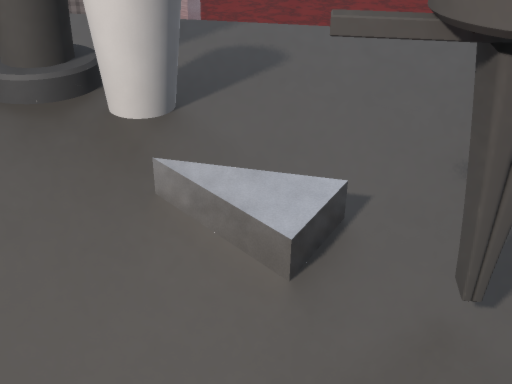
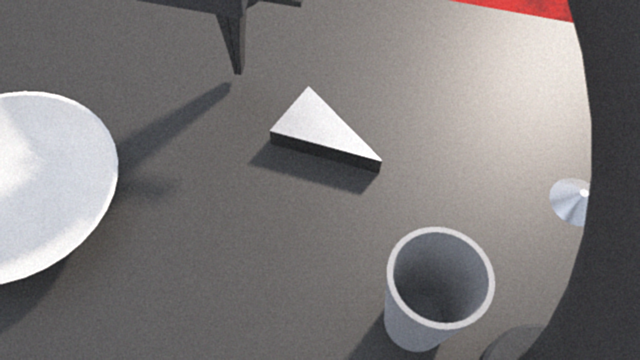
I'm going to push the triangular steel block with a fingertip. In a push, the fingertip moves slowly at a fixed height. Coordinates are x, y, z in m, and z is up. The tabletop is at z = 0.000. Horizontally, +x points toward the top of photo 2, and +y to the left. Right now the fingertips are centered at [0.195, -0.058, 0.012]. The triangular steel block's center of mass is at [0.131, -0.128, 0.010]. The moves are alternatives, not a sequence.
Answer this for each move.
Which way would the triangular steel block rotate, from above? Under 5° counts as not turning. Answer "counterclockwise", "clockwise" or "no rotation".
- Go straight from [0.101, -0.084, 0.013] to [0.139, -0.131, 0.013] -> clockwise
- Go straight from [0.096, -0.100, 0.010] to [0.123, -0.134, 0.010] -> counterclockwise
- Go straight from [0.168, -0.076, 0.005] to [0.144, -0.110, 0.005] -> no rotation
